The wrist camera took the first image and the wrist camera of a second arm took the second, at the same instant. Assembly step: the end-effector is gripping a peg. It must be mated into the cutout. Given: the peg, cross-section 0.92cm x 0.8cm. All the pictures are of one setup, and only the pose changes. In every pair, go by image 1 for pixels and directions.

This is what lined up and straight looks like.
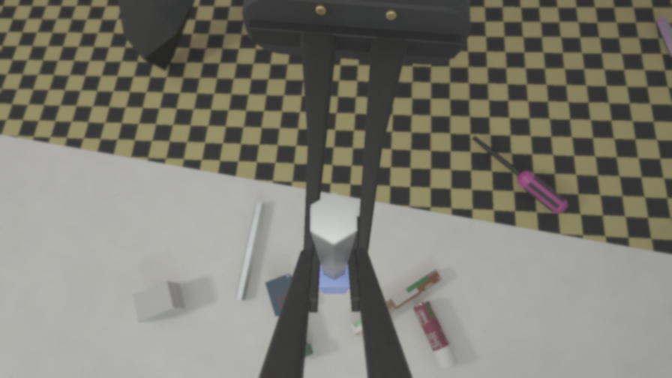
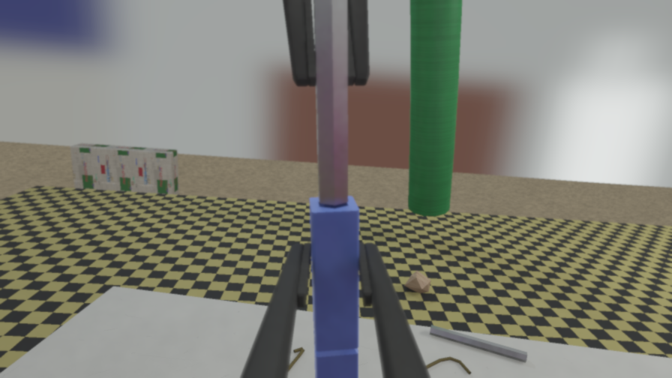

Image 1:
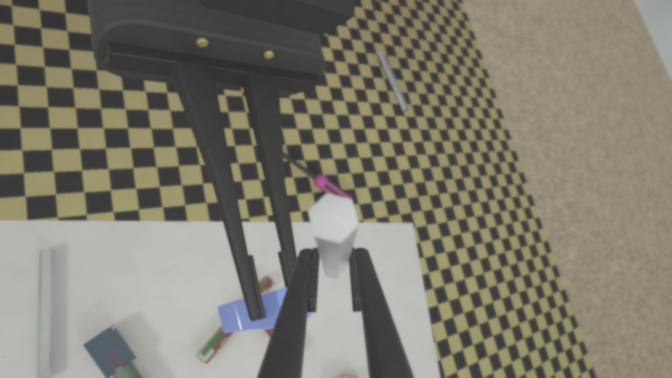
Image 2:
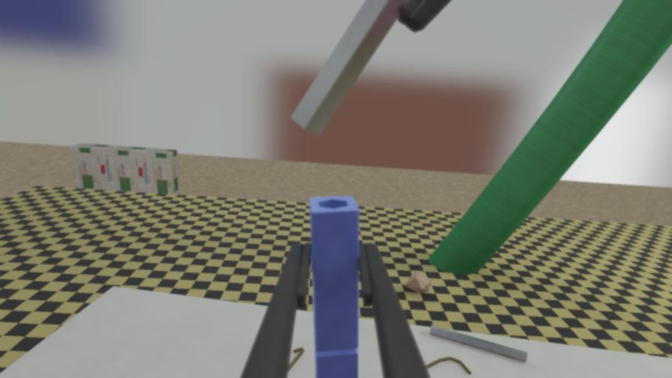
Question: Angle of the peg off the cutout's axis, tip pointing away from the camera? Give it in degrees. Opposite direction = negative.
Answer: 34.7
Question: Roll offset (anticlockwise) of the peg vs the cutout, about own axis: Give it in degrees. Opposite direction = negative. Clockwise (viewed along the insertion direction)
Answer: -4.5
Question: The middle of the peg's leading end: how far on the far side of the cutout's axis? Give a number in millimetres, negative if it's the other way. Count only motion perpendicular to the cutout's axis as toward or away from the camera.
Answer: 6.5

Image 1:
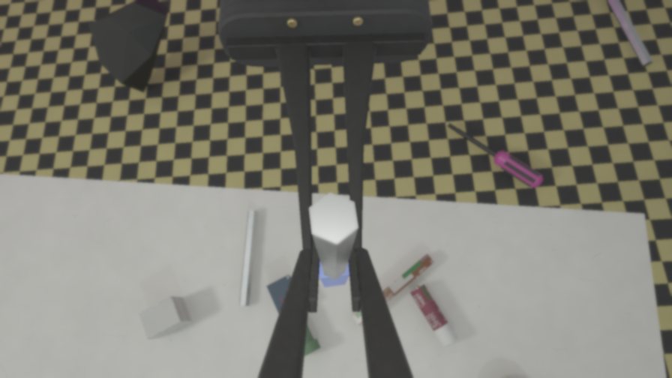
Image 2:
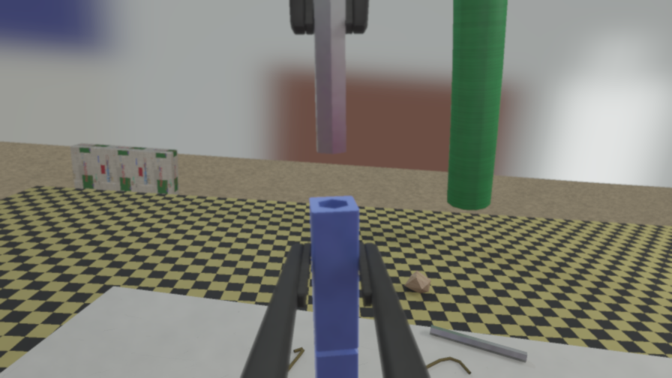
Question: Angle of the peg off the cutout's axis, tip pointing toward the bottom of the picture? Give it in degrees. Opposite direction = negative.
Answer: 0.0
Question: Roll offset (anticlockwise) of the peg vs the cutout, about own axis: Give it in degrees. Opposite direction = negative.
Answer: 0.0
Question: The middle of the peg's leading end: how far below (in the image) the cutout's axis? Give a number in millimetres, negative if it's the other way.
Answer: 4.8

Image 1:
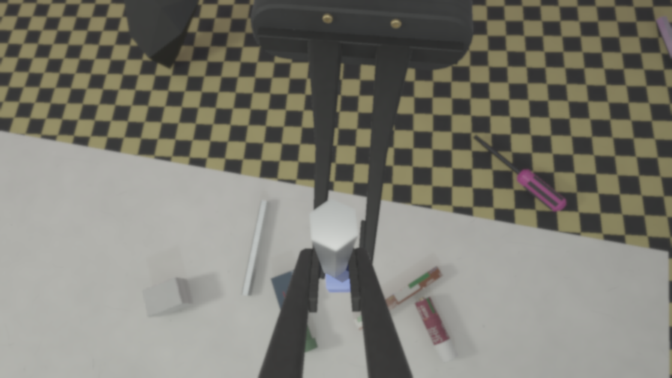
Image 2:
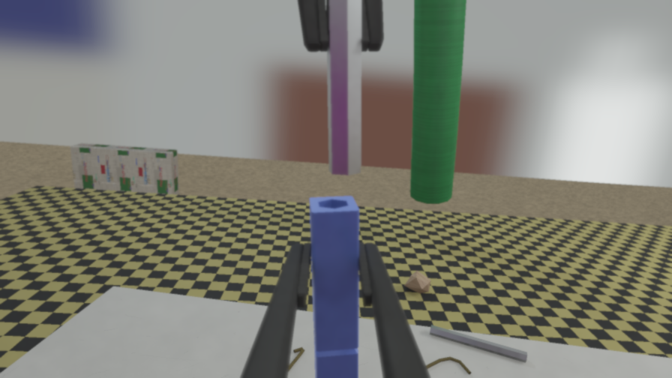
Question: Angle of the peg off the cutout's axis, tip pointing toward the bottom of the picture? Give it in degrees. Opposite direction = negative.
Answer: 0.0
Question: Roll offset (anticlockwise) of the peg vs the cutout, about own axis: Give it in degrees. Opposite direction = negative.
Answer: 4.8
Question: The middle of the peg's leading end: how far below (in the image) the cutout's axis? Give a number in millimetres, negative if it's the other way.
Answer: -1.2
